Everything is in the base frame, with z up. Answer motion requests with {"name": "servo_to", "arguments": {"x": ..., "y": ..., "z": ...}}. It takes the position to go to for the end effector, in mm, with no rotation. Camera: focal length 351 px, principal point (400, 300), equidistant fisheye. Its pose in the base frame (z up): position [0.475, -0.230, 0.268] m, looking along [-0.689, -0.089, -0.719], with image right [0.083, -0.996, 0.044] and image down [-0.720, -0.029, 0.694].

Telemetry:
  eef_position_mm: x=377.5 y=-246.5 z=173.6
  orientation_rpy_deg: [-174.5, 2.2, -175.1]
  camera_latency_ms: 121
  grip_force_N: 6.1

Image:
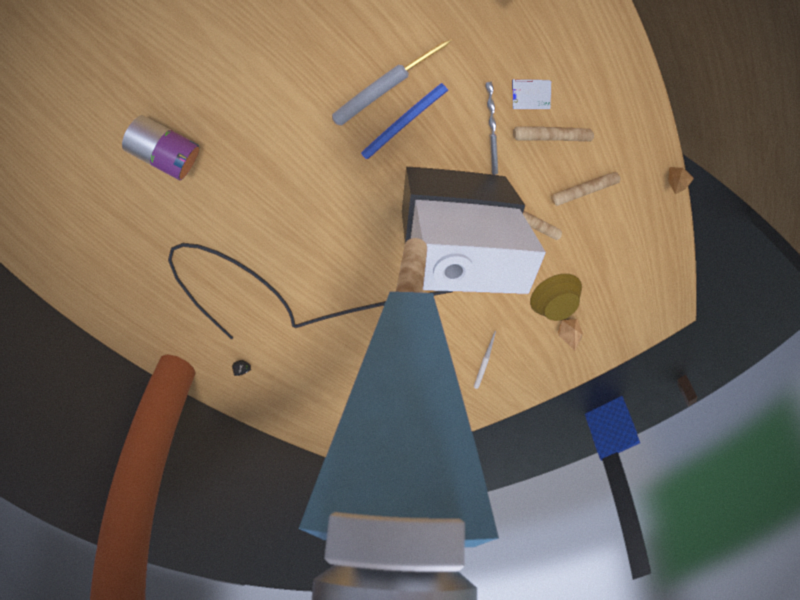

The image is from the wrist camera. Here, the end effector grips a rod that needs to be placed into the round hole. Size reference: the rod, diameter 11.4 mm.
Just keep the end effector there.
{"name": "servo_to", "arguments": {"x": 377.5, "y": -246.5, "z": 173.6}}
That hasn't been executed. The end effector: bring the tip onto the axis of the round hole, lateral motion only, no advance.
{"name": "servo_to", "arguments": {"x": 346.2, "y": -274.5, "z": 173.6}}
